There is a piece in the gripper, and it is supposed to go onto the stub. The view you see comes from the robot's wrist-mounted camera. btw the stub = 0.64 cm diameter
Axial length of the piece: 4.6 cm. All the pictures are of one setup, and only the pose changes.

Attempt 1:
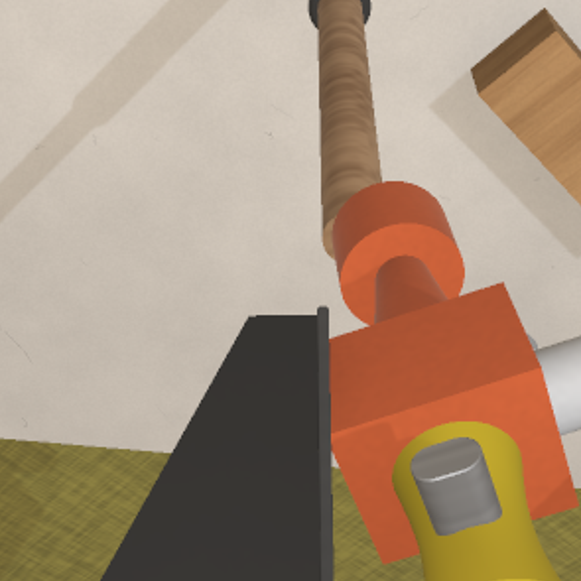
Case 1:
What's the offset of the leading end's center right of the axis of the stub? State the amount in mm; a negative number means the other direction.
3.3
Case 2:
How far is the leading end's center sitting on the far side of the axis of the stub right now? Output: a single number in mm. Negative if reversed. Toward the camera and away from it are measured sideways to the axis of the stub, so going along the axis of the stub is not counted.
-2.2
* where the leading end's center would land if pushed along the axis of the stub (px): [387, 216]

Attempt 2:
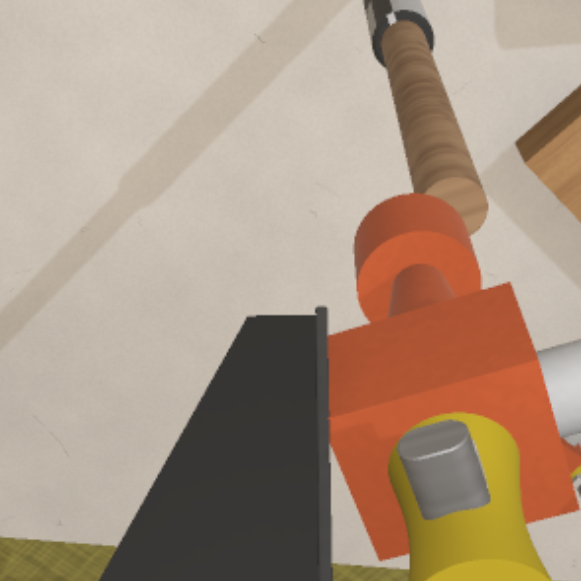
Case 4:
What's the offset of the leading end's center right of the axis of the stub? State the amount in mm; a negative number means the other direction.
-4.6
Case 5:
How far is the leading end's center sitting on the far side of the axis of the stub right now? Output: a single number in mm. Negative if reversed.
2.2
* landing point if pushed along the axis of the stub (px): [410, 243]

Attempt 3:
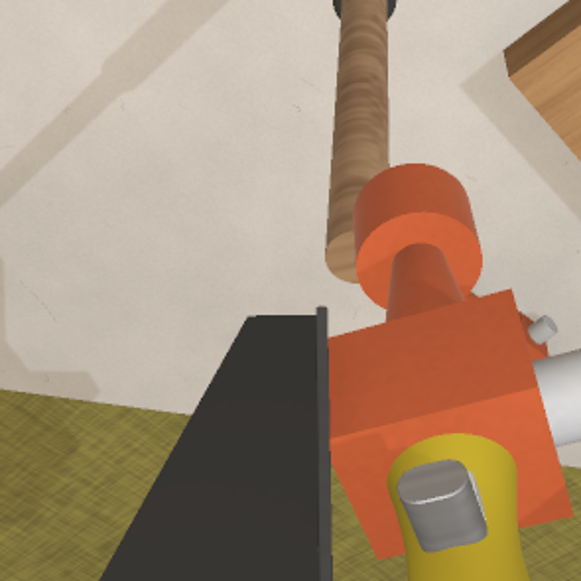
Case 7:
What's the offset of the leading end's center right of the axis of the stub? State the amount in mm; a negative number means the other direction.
5.1
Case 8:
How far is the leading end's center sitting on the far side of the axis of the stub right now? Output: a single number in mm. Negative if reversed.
-5.8
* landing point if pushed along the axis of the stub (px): [410, 207]

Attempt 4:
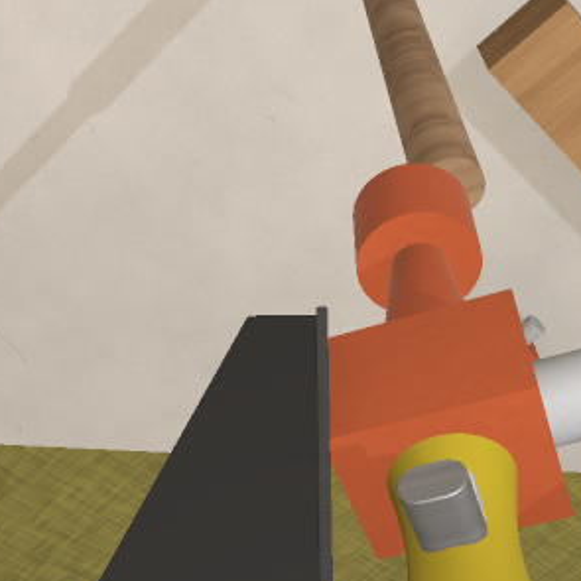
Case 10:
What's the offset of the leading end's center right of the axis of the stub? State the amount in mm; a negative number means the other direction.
-4.1
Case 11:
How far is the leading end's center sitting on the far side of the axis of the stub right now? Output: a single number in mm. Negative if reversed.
1.0
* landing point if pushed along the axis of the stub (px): [410, 210]

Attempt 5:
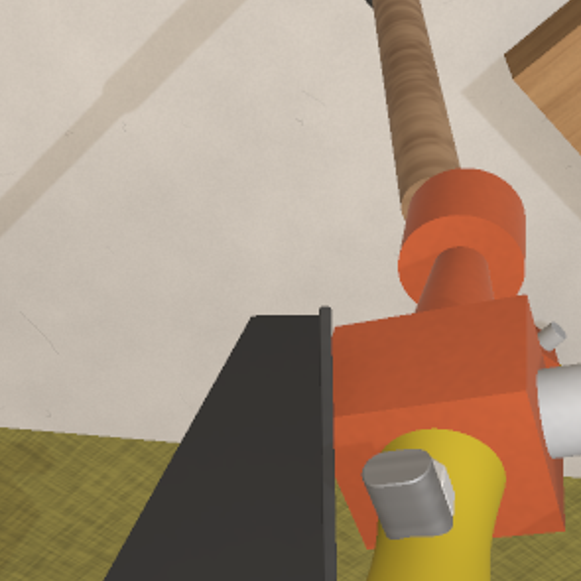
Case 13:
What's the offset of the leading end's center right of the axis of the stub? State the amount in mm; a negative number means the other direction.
2.6
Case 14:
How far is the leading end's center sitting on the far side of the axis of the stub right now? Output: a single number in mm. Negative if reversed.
0.0
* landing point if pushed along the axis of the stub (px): [461, 199]

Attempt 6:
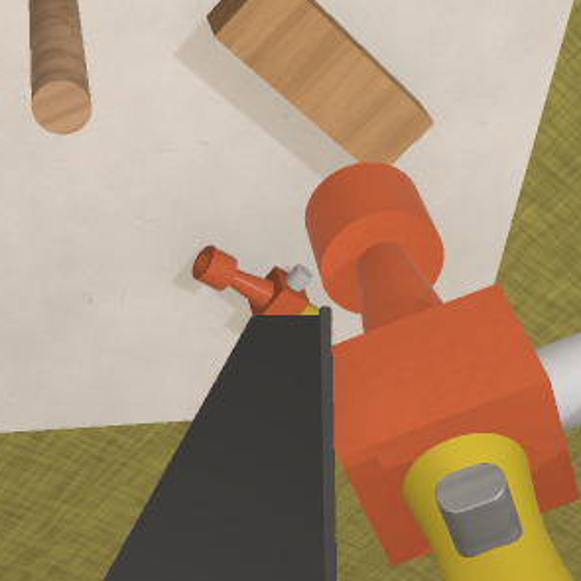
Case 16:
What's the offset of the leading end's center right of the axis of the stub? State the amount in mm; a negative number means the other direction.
25.8
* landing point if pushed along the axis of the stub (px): [294, 81]

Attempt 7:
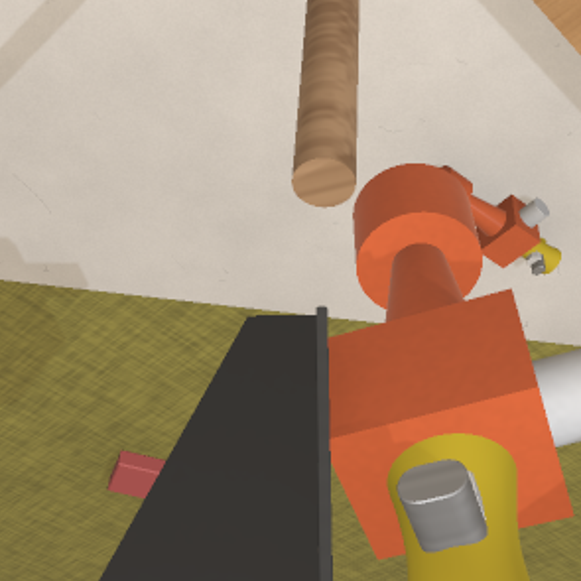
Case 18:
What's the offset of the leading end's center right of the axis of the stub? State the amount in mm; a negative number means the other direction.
8.4
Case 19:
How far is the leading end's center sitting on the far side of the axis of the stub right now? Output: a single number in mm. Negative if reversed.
-2.8
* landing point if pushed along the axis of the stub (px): [409, 161]

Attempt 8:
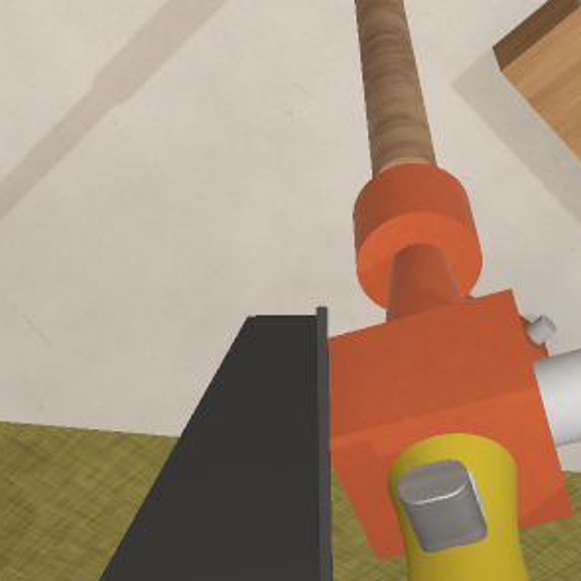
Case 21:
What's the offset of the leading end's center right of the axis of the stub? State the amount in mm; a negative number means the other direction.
0.0
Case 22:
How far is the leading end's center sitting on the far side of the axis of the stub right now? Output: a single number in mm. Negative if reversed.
0.0
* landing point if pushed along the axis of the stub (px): [407, 186]
